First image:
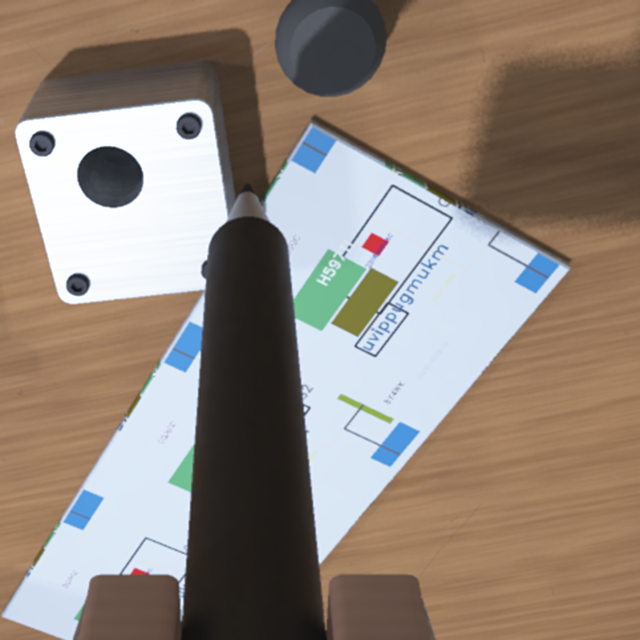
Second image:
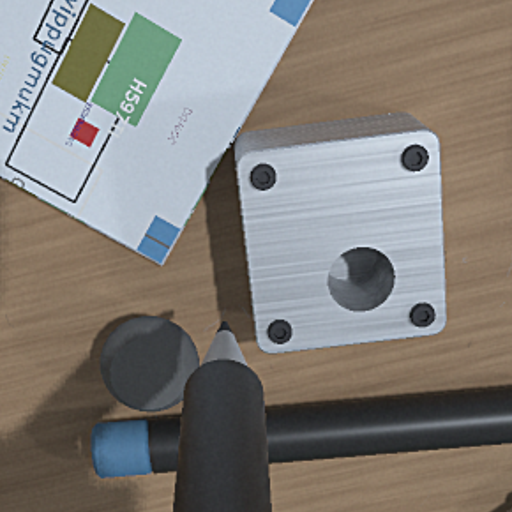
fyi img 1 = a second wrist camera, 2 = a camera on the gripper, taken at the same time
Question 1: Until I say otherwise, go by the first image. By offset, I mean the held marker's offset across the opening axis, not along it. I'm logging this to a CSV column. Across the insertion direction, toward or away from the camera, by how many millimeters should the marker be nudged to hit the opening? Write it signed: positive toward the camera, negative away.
-10
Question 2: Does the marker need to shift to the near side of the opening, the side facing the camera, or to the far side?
far
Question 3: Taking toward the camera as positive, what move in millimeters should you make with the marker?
-10 mm
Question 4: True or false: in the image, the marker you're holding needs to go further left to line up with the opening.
True
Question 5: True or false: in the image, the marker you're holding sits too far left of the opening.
False
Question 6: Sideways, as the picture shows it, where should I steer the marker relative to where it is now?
Further left
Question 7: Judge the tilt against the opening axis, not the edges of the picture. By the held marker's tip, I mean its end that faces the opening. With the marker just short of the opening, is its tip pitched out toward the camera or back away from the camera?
Back away from the camera
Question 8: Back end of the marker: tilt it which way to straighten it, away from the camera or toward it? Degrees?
Away from the camera, 3.3°
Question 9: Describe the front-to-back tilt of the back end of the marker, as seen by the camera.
Leaning toward the camera
